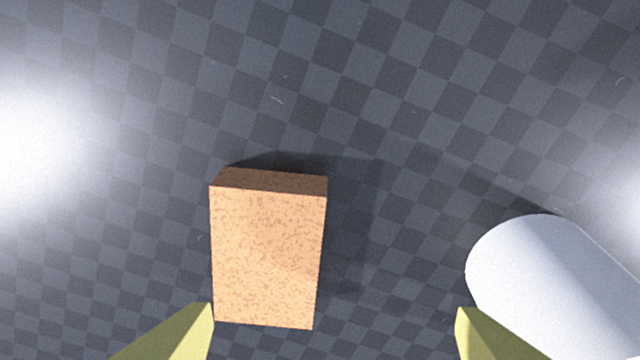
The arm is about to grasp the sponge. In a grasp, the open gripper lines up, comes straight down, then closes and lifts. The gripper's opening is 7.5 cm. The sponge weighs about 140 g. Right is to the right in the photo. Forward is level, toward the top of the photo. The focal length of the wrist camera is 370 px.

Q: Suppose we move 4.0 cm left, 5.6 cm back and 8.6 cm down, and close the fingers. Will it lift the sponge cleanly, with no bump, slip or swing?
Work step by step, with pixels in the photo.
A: Open fingertips: (200, 273) and (328, 275)
Their height above the table: 3.8 cm
Way in: clear.
Between the pads: nothing. They close 1.0 cm short of it.
Answer: No.

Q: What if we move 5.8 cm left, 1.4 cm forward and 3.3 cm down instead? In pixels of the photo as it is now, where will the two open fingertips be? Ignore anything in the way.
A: (80, 216) and (277, 218)

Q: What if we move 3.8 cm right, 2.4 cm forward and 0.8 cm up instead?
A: (334, 273) and (632, 277)

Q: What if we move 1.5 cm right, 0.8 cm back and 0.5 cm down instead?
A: (263, 321) and (493, 326)
